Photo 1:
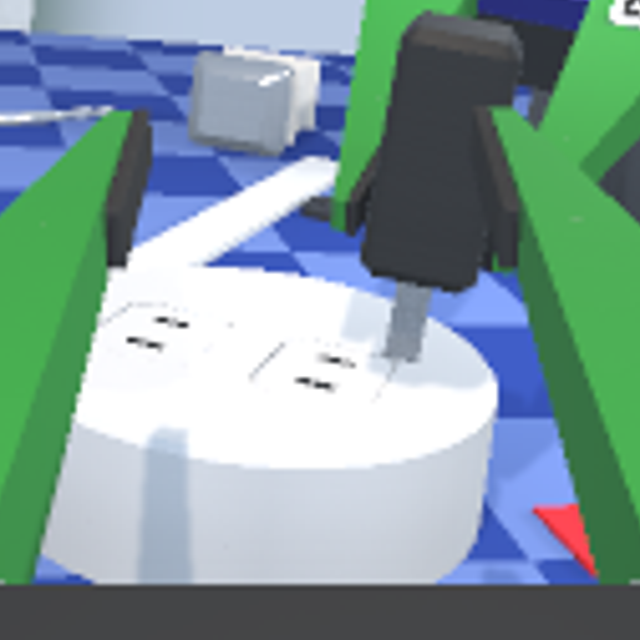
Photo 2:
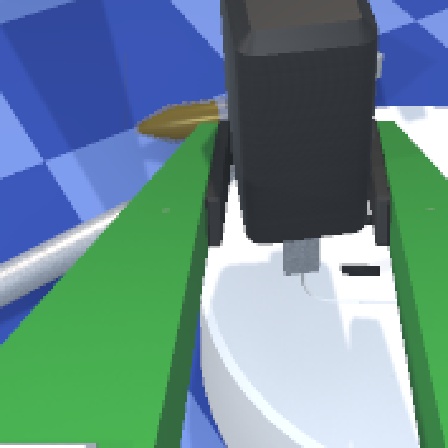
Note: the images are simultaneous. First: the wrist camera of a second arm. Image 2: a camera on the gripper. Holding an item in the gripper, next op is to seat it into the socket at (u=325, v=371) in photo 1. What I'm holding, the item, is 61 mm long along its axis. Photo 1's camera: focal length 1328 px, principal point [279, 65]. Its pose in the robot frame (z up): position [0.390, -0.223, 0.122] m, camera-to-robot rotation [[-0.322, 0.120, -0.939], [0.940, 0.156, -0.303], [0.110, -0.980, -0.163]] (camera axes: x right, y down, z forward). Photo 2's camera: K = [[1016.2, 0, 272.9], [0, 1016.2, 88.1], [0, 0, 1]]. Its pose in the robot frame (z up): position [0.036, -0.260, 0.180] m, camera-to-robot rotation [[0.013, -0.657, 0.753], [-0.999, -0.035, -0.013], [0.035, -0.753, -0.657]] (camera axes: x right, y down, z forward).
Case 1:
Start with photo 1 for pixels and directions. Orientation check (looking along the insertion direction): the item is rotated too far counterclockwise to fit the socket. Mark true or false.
True
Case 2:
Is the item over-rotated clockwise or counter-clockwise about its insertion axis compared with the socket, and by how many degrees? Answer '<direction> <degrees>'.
counter-clockwise 9
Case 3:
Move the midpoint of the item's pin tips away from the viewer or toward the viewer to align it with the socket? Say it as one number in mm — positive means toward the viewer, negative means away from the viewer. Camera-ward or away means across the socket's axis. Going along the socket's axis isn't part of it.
2.8
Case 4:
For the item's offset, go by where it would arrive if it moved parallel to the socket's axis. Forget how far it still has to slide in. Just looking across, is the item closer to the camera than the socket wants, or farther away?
farther away
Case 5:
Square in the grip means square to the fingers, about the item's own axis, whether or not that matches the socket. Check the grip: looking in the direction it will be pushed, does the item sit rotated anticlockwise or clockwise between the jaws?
It sits rotated anticlockwise between the jaws.
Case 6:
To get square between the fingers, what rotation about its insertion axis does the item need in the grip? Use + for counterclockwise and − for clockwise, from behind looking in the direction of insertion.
-9°
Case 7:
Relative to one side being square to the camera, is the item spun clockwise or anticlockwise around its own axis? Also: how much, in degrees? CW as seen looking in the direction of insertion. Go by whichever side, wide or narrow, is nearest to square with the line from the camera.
Can't tell exactly from this view: probably between 25° clockwise and 6° anticlockwise. I'd look again from closer, or from another side.
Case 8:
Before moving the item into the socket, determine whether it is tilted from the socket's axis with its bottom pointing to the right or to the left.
Left
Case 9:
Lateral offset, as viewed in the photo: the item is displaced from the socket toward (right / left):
Right
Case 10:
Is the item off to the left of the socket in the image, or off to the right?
It's off to the right.
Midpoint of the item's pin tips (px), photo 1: [403, 347]
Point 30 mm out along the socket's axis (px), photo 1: [345, 215]
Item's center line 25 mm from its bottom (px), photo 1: [428, 218]
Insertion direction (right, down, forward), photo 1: [-0.11, 0.98, 0.16]
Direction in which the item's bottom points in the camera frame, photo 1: [-0.16, 0.97, 0.18]
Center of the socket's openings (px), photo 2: [358, 244]
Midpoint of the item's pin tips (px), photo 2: [296, 245]
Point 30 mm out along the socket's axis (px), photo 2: [374, 132]
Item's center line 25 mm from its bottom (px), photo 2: [295, 149]
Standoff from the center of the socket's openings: 5.9 mm
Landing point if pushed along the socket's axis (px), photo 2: [294, 265]
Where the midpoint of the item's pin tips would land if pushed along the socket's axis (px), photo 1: [399, 376]
